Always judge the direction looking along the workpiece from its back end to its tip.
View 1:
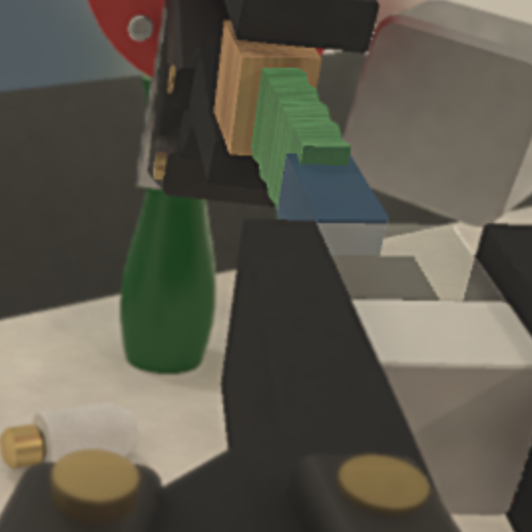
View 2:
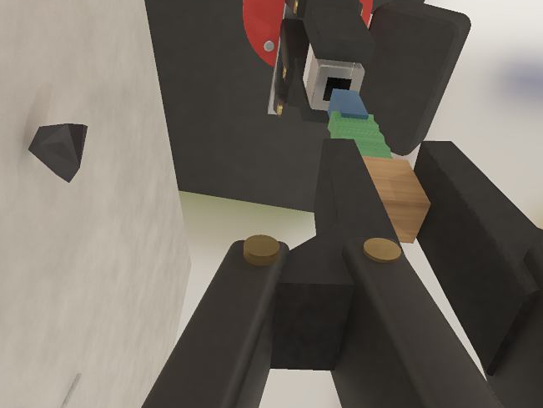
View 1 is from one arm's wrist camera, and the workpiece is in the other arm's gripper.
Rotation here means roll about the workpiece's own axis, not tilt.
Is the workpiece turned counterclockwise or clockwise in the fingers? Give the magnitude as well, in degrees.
Clockwise, 4 degrees
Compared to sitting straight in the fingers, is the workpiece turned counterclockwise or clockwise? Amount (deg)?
Clockwise, 4 degrees
